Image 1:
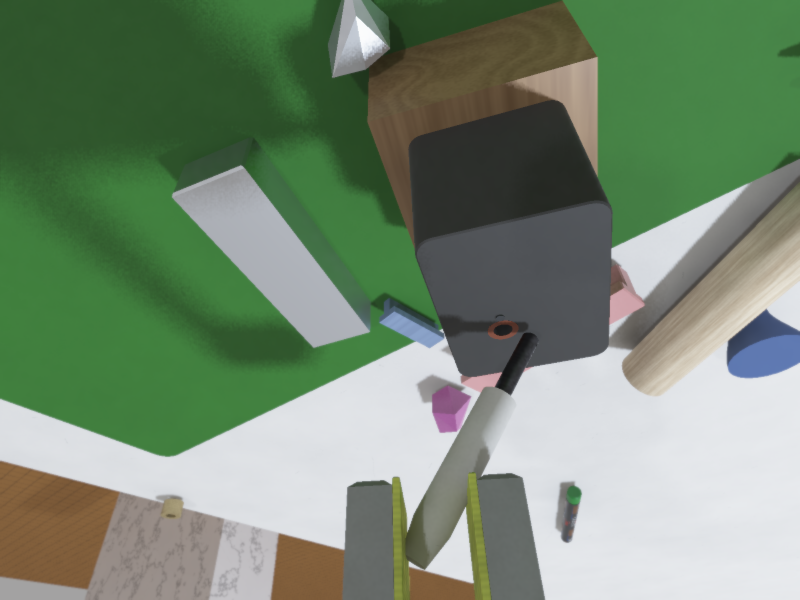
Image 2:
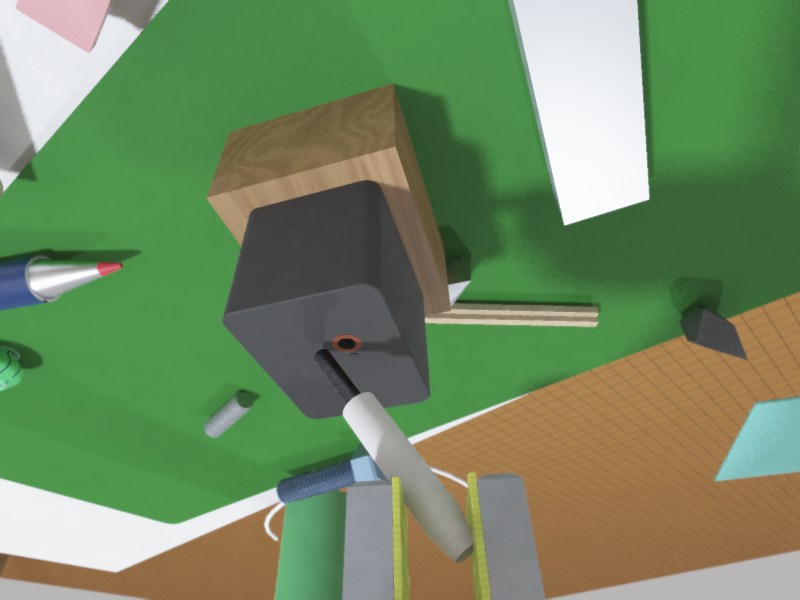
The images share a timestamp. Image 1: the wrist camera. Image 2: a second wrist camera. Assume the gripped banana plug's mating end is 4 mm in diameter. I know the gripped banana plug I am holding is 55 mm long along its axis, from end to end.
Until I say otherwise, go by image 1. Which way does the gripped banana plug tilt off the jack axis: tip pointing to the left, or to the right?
Right

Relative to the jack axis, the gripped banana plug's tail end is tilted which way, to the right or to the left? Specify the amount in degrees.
Left, 33°

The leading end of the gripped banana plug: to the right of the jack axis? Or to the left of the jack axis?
Right

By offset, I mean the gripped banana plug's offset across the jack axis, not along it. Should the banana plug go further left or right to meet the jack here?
left
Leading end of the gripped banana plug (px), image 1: (531, 336)
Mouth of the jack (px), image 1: (503, 330)
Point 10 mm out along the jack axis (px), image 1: (510, 365)
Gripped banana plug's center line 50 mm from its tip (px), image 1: (426, 535)
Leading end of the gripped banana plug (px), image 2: (320, 353)
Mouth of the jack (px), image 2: (346, 343)
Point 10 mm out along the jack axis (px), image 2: (344, 379)
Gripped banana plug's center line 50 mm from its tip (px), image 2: (449, 528)
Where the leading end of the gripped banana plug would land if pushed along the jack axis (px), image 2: (321, 345)
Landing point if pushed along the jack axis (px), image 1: (529, 328)
